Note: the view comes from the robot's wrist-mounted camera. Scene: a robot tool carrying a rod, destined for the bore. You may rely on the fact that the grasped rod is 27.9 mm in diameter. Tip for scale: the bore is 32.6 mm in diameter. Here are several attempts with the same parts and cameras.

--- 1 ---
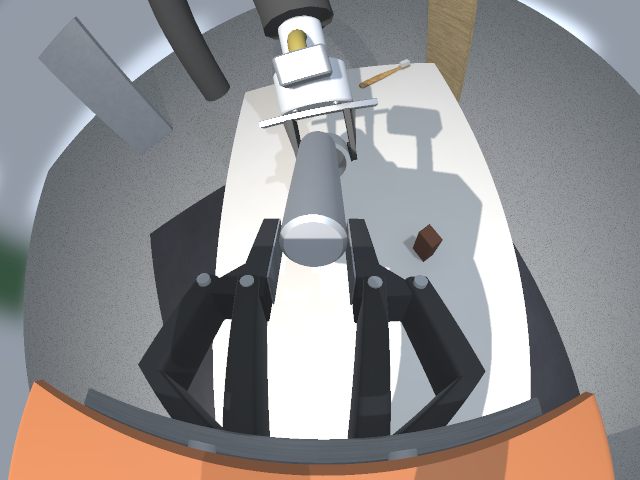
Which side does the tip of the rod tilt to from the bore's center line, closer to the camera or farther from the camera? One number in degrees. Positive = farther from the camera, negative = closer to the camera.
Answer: 0

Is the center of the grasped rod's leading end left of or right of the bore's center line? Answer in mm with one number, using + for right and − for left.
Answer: -7.8

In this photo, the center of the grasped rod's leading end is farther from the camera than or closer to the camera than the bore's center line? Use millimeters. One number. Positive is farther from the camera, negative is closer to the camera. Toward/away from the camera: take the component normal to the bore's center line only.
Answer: -19.8

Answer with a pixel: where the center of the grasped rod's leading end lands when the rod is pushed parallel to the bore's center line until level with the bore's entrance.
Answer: [317, 142]

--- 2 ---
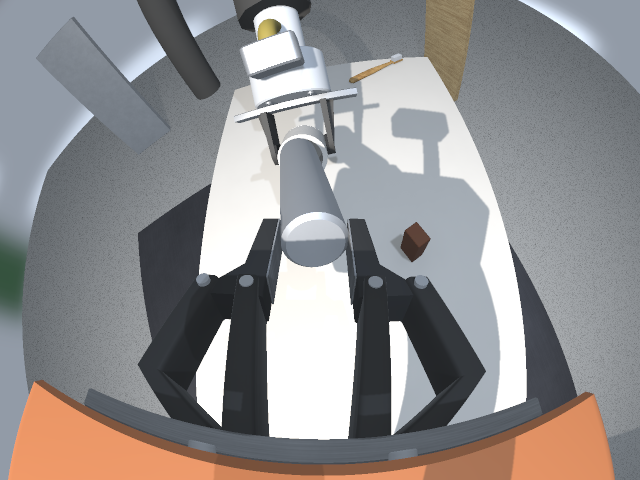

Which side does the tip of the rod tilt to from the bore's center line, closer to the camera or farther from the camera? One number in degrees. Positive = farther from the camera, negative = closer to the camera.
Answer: +5

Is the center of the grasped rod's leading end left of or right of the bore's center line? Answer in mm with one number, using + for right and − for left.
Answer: -4.0

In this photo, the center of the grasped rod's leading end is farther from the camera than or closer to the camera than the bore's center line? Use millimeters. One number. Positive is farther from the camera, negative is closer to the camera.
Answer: -3.9

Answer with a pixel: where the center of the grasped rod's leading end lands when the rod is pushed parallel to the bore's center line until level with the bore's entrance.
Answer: [298, 152]

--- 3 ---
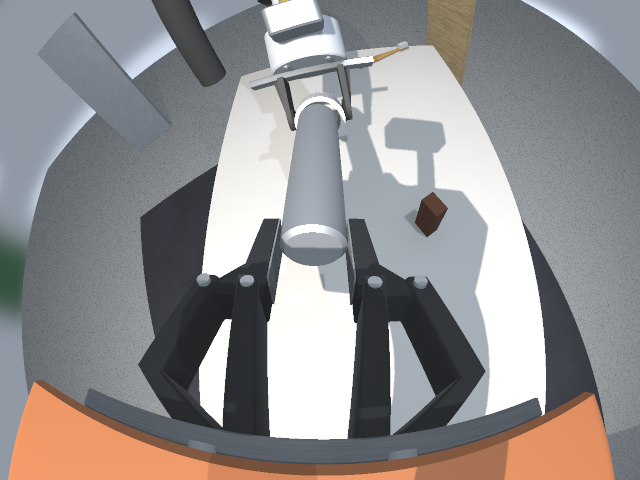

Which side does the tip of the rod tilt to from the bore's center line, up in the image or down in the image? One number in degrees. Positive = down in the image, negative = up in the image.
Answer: -13

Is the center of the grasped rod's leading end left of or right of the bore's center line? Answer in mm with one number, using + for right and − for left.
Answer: -1.7

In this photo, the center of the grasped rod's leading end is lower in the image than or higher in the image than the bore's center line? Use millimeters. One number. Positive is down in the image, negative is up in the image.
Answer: -4.6

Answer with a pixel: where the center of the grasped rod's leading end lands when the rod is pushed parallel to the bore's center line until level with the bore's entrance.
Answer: [317, 115]

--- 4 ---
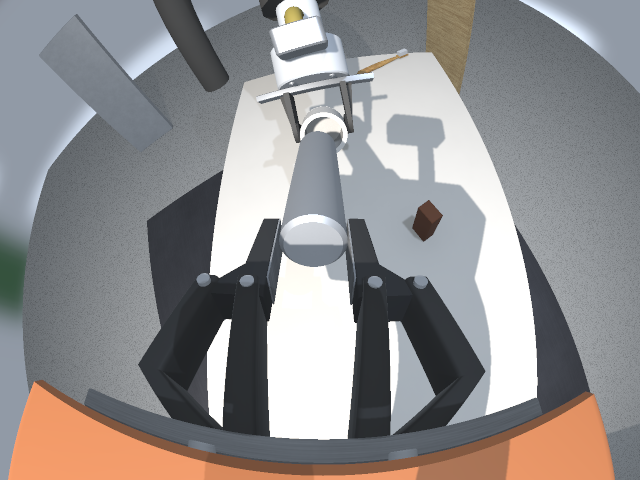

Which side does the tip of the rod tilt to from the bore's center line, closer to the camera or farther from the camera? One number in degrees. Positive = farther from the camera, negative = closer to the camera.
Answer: 0

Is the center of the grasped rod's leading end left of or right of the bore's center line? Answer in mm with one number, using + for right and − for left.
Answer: -4.8

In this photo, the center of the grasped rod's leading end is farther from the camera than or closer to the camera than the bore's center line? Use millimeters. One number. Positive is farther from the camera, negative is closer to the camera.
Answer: +3.1

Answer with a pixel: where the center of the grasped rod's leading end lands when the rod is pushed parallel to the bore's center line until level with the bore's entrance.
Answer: [317, 138]

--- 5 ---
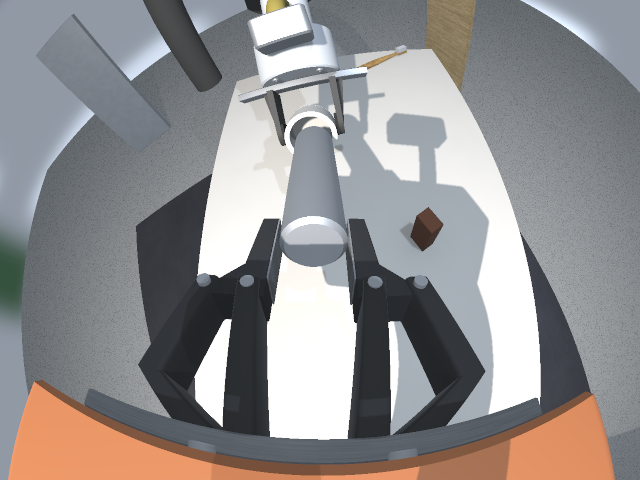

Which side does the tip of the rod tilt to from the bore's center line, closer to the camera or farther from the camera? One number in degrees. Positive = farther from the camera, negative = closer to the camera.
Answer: -2

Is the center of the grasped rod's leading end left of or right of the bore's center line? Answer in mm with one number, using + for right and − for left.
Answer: +2.8

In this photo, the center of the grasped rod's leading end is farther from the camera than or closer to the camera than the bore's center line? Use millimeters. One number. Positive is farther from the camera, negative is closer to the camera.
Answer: +4.0

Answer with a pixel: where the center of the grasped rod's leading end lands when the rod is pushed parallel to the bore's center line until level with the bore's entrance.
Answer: [314, 142]

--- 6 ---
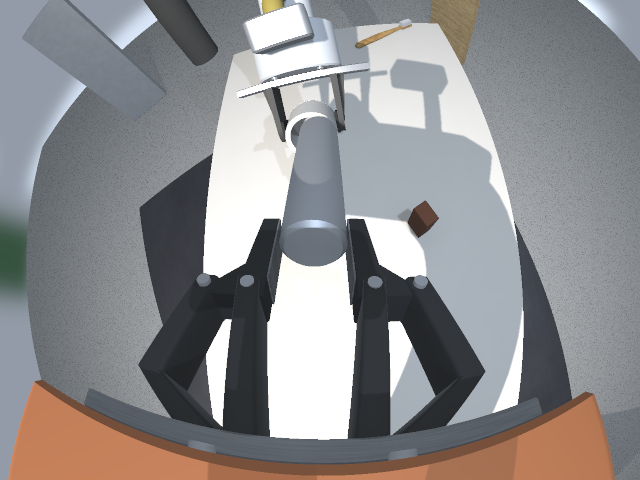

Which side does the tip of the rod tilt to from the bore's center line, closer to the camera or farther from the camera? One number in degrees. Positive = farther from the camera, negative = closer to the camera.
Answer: +2

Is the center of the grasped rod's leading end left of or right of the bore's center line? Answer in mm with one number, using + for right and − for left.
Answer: +5.1

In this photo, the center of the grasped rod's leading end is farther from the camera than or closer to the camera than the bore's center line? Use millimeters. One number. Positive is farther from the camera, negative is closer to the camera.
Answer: -4.4

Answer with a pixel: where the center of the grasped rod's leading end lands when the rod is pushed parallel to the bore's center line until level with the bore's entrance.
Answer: [318, 131]

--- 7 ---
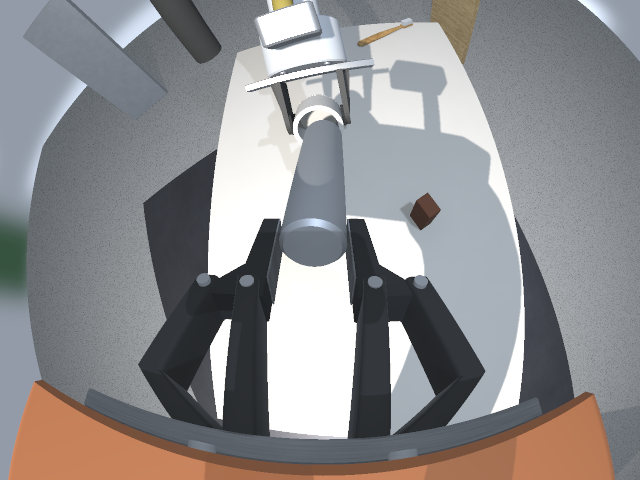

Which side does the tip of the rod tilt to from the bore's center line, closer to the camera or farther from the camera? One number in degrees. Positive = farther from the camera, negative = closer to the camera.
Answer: +4

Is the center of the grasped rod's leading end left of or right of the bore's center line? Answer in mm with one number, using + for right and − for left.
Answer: +3.9

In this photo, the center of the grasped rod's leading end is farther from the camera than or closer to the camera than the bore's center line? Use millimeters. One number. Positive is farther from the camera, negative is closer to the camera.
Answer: +0.8

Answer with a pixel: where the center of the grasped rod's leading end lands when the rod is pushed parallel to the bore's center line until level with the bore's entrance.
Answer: [323, 129]

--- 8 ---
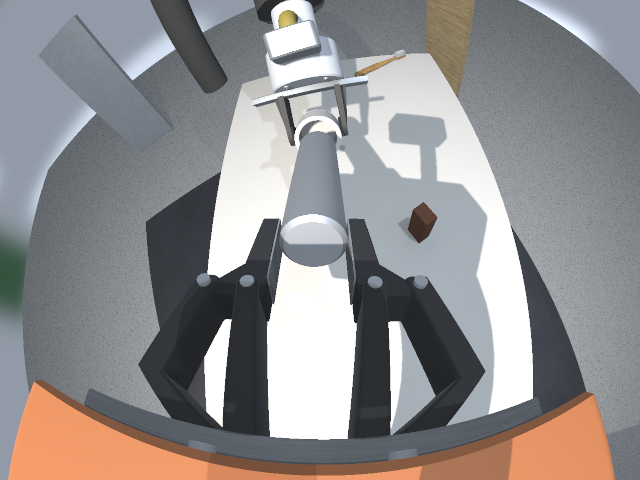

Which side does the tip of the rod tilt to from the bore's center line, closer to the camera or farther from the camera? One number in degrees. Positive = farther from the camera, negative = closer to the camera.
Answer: 0

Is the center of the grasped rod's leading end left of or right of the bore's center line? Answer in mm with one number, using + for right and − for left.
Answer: 0.0

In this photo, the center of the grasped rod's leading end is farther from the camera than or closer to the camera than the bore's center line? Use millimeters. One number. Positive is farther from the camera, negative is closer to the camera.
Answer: 0.0

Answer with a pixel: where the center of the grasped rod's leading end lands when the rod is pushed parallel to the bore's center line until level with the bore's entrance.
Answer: [317, 138]
